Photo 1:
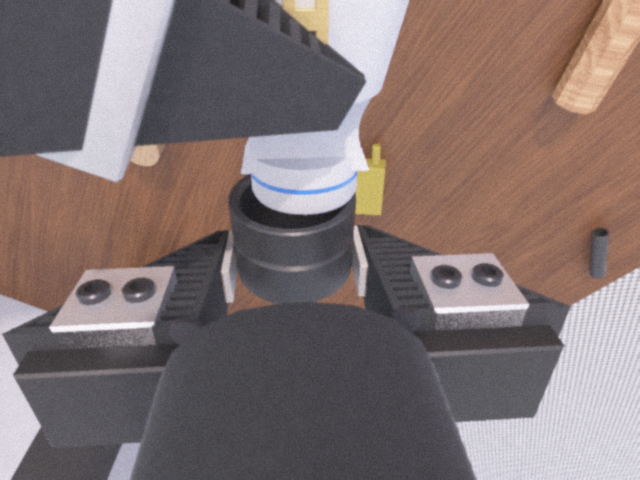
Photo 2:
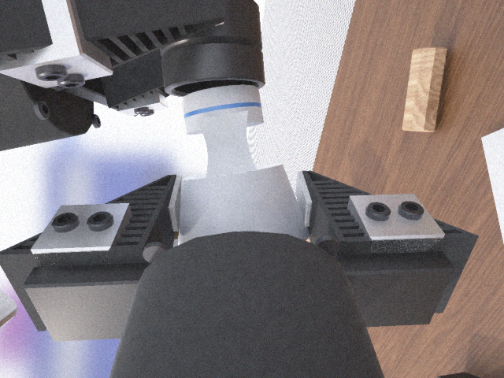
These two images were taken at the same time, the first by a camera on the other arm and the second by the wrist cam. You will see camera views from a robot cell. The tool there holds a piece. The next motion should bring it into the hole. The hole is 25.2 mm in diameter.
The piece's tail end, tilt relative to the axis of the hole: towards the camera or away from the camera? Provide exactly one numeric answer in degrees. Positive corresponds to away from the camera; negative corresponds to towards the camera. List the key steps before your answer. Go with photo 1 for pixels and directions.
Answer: If it were straight, the piece would be seen about 57° from end-on
It's seen about 61° from end-on
Its tail end leans 61 - 57 = 4° away from the camera, so its tip points towards the camera
=> 4

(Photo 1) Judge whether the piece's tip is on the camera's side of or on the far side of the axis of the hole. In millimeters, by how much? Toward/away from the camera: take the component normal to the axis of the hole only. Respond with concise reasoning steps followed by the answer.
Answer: Photo 1: tip at (304, 188), hole at (292, 194)
Photo 2: tip at (220, 93), hole at (215, 89)
Let g be the gap along the axis, d the offset away from photo 1's camera, and s the offset to the right in photo 1
s ≈ 3.0 mm
In photo 1 it looks 1.4 mm out along the axis: 0.84 g + 0.55 d - 0.01 s = 1.4
In photo 2 it looks 1.2 mm across the axis (right is positive): 1.0 d + 0.03 s = 1.2
Solving: g = 1.0 mm, d = 1.1 mm
=> Far side, 1.1 mm

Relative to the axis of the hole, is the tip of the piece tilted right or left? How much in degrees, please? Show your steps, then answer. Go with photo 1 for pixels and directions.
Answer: Tip at (304, 188)
30 mm back along its center line: (302, 57)
If it were straight, that would be at (302, 60)
The difference has a component of 0.3 px left
At about 4.99 px/mm, that's 0.3 / 4.99 = 0.1 mm
Its tail end leans asin(0.1 / 30) = 0° that way
=> 0°
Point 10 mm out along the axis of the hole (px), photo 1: (291, 157)
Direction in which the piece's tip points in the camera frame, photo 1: [0.00, 0.82, 0.58]
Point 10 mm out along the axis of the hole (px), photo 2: (218, 122)
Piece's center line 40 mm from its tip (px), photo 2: (239, 216)
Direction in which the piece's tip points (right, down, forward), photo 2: [-0.15, -0.98, -0.11]
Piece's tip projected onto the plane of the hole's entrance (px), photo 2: (219, 90)
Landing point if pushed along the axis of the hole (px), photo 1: (304, 191)

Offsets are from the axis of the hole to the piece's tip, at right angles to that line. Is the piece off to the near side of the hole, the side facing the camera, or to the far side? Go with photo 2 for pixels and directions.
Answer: far

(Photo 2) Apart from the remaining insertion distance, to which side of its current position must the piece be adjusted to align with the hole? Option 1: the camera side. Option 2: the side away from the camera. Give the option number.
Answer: 1

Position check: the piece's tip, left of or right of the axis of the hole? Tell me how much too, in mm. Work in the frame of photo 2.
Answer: Right, 1.2 mm

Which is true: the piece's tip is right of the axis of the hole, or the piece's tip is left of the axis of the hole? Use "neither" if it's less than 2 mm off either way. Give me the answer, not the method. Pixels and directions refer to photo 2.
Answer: neither
